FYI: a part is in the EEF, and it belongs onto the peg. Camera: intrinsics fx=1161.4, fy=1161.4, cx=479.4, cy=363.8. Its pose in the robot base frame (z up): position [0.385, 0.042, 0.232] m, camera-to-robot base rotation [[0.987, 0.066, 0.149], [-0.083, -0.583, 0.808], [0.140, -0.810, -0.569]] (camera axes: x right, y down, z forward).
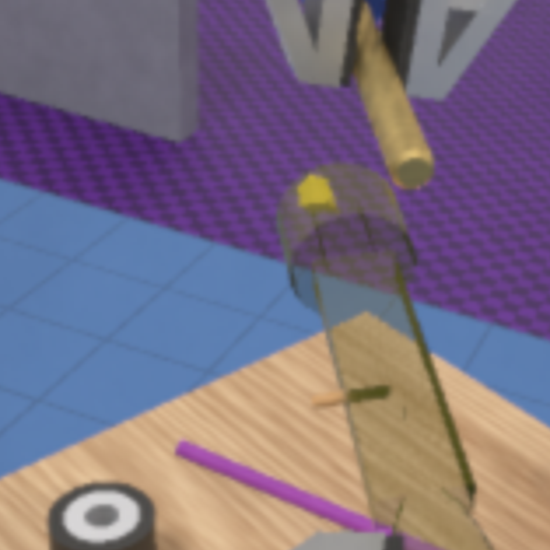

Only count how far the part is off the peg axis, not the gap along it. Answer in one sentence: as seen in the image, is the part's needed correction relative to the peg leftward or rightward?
Its needed correction is rightward.

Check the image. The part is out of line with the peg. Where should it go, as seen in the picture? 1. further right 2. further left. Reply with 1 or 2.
1

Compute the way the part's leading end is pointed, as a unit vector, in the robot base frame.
[-0.18, 0.98, 0.07]

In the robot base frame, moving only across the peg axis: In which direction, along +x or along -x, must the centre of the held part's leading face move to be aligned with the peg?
+x

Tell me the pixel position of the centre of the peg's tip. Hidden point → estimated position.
(414,172)

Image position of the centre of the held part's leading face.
(337,214)

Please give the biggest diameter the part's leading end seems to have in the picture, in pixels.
121 px

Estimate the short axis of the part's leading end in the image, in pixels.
101 px

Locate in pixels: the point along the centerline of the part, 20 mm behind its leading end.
(372,330)

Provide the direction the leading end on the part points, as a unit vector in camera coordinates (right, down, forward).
[-0.25, -0.64, 0.73]

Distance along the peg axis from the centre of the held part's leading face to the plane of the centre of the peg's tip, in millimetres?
2.7 mm

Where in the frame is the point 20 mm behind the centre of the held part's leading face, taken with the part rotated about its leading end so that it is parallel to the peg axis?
(373,334)

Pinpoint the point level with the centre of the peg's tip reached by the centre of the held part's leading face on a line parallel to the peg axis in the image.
(333,200)
